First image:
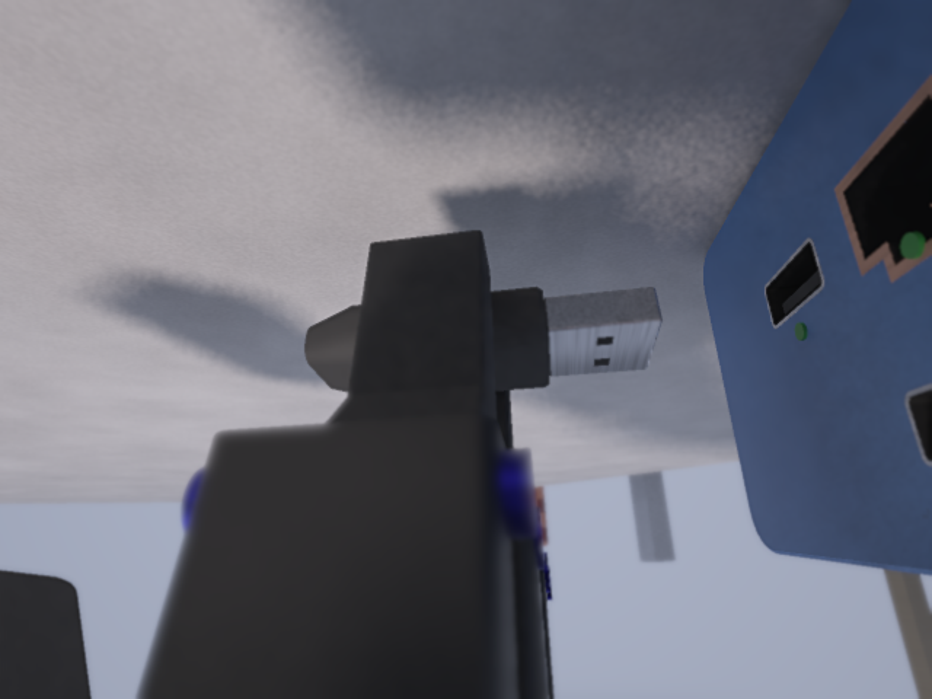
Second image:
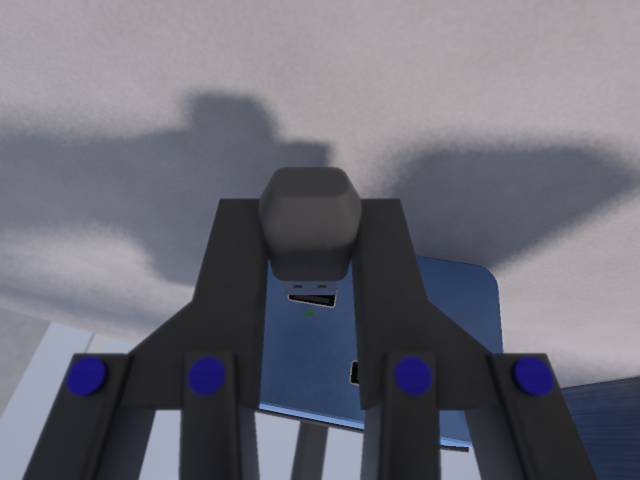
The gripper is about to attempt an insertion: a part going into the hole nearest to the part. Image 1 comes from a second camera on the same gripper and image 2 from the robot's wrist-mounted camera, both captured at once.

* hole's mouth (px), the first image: (791, 286)
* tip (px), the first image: (651, 330)
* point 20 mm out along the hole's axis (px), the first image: (609, 304)
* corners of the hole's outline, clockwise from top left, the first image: (810, 239), (823, 284), (774, 327), (765, 289)
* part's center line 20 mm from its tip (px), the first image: (479, 345)
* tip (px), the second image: (309, 286)
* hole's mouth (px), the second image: (312, 294)
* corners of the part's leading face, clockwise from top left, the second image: (284, 277), (335, 277), (335, 295), (284, 295)
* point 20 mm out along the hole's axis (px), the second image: (313, 264)
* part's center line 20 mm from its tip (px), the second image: (309, 247)
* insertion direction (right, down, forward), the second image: [0.00, 0.49, 0.87]
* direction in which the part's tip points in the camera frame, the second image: [0.00, 0.49, 0.87]
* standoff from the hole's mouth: 16 mm
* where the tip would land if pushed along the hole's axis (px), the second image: (309, 307)
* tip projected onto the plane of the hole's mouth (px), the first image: (799, 317)
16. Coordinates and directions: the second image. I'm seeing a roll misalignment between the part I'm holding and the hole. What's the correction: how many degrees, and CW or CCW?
10° CW
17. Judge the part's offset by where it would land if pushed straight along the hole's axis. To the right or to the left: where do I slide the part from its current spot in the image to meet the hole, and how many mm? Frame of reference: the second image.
To the right, 1 mm
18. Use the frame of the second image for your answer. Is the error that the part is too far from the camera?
No
